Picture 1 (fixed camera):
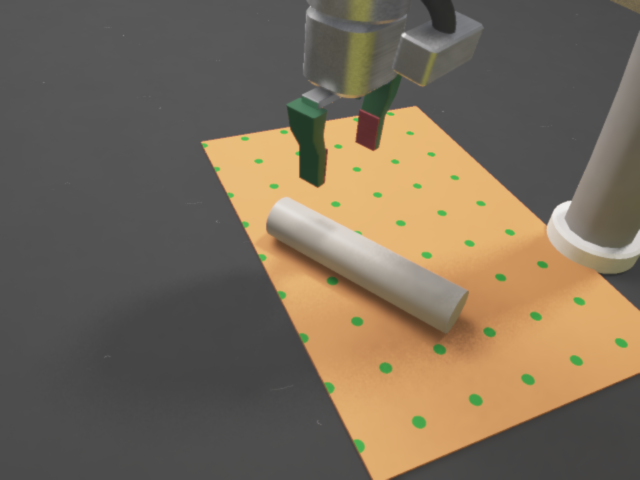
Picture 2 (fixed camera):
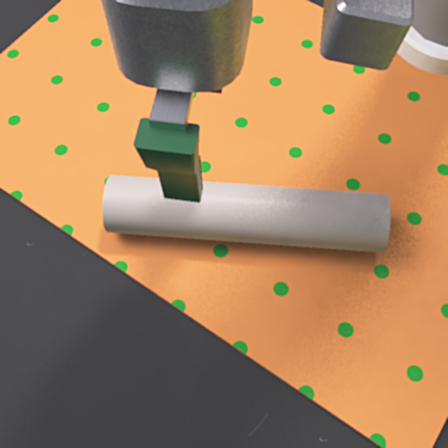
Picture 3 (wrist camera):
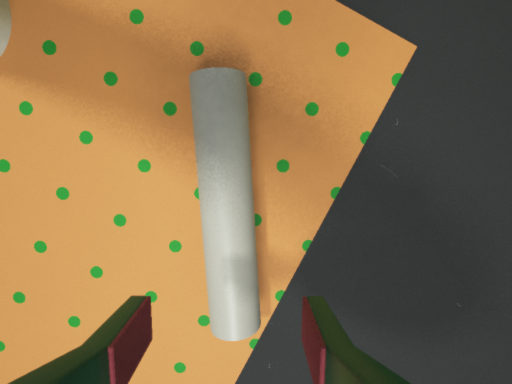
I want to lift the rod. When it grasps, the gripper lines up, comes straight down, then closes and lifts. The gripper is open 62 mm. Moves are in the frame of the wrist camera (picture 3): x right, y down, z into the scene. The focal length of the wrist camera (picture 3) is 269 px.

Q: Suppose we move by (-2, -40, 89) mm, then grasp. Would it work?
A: Yes.

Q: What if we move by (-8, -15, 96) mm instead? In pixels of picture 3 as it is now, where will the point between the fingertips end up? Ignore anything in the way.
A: (230, 239)

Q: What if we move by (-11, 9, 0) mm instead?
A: (200, 338)
